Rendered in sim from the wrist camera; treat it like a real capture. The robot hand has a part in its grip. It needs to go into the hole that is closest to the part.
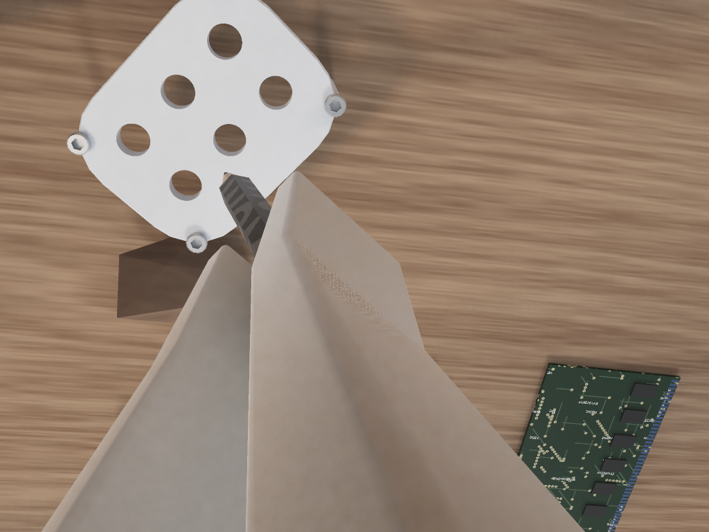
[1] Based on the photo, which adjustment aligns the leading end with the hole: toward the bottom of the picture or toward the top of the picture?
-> Up
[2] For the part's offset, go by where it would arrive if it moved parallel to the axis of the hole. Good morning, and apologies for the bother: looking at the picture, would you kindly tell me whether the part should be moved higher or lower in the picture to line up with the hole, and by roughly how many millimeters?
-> Higher, by 2 mm
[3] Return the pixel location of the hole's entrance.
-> [229, 140]
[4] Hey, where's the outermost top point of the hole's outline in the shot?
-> [228, 123]
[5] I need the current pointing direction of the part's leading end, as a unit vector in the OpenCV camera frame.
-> [-0.34, -0.38, 0.86]
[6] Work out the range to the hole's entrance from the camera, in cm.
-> 20.3 cm
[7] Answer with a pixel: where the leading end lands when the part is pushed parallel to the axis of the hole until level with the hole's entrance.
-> [233, 145]
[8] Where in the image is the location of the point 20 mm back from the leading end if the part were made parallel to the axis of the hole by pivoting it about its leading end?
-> [218, 198]
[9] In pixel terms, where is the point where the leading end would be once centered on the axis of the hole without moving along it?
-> [221, 167]
